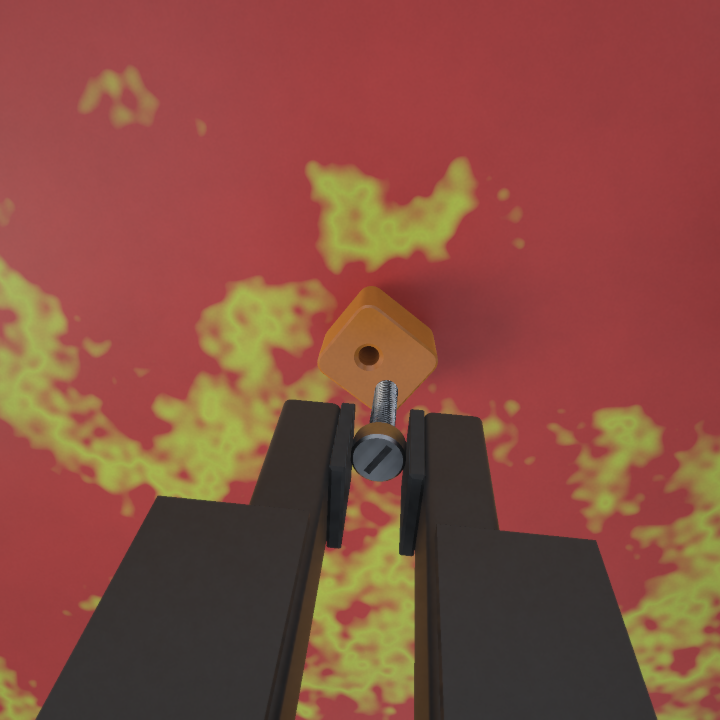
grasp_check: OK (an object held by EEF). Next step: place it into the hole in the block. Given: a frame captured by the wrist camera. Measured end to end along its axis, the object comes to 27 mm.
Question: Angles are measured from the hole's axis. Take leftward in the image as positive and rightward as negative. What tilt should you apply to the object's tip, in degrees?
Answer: 2°
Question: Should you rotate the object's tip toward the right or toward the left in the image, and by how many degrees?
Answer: Toward the left, 2°
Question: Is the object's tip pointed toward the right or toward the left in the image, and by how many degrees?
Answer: Toward the right, 2°
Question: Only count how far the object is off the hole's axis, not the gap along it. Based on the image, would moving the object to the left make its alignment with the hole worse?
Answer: No
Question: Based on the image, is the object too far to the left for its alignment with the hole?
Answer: No
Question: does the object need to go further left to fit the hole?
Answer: yes
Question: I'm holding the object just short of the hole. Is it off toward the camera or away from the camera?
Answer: It's off toward the camera.
